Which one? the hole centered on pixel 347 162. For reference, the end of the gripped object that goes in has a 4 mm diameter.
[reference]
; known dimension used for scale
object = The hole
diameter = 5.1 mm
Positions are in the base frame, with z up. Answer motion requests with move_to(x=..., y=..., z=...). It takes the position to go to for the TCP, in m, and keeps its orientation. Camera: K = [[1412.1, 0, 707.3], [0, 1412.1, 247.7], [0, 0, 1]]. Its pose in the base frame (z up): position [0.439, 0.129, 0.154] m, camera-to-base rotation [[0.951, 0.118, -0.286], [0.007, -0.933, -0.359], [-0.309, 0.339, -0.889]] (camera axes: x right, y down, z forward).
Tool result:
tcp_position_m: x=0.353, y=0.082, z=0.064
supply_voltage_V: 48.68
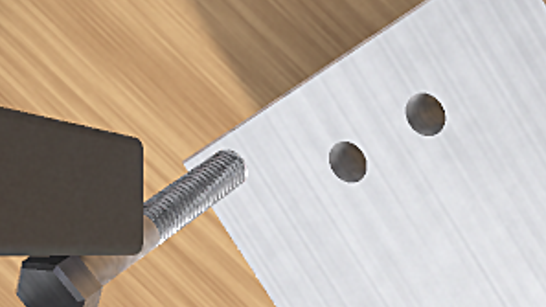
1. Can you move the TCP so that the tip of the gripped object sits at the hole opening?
move_to(x=0.351, y=0.075, z=0.040)

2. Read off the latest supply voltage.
48.68 V
